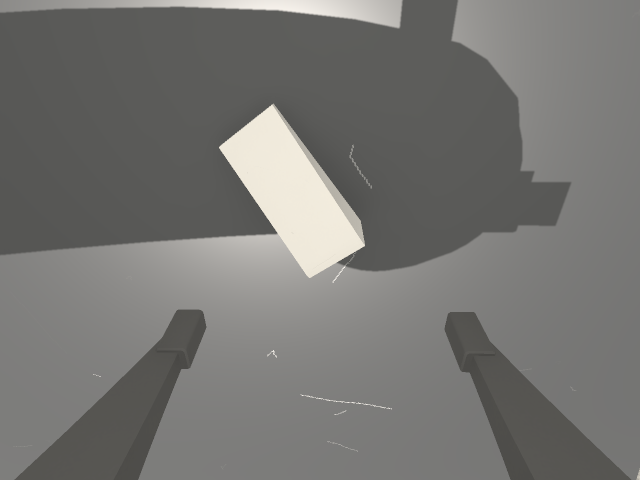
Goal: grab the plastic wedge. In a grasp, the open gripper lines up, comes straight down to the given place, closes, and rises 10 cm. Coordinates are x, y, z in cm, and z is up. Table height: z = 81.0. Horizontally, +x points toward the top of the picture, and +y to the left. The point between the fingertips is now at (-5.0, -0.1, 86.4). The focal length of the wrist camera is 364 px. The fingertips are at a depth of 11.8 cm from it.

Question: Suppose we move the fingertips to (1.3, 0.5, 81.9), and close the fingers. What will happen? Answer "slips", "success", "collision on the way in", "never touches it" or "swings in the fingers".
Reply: never touches it

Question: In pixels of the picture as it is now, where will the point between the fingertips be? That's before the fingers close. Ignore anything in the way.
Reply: (308, 93)

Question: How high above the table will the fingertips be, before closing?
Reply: 0.9 cm
